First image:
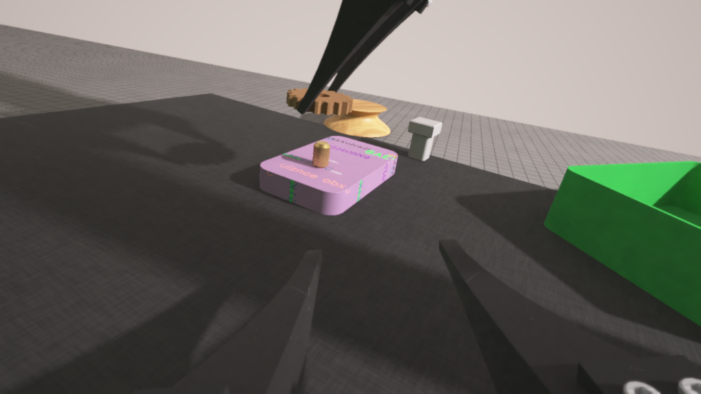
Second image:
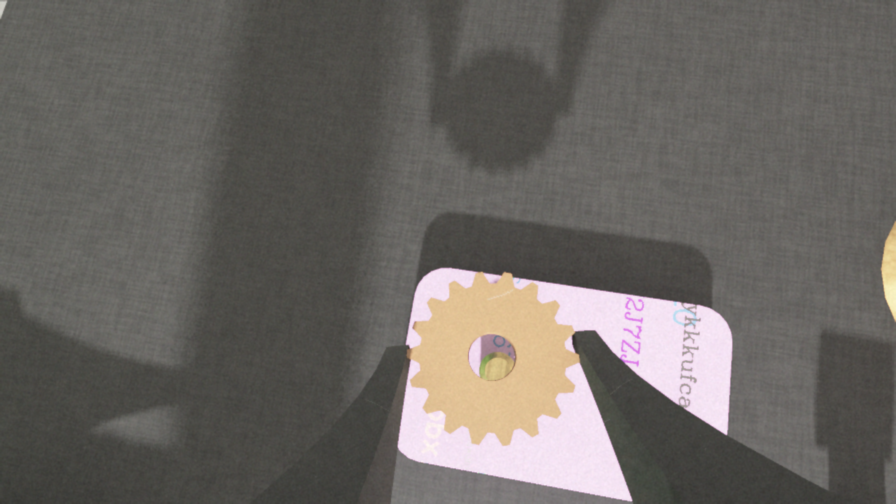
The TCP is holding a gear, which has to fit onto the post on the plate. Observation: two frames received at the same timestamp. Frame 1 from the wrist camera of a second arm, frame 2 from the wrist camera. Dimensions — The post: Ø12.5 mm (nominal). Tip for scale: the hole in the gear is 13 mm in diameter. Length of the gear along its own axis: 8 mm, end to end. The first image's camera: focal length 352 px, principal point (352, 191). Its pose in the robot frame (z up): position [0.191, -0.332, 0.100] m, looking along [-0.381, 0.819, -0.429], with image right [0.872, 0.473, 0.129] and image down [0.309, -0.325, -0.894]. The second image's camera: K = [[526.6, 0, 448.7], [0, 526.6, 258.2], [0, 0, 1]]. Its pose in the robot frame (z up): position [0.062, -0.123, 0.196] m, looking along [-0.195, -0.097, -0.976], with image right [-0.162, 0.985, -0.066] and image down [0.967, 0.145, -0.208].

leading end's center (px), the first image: (319, 106)
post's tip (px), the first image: (322, 142)
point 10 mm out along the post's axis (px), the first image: (323, 129)
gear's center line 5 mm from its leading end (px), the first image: (320, 99)
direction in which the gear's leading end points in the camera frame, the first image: [-0.13, 0.89, 0.43]
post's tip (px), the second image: (497, 370)
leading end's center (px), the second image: (491, 356)
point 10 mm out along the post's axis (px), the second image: (498, 370)
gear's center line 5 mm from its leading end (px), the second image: (491, 356)
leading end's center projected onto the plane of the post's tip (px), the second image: (490, 359)
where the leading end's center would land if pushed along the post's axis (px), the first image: (316, 142)
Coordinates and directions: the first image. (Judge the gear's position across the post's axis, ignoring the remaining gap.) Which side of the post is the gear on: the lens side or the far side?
the lens side
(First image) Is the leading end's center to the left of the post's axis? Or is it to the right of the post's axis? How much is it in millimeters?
4.4 mm left
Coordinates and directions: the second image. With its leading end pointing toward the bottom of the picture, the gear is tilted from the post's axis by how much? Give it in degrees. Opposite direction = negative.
0
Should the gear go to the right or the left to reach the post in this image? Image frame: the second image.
The right
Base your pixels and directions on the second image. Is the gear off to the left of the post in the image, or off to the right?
It's off to the left.
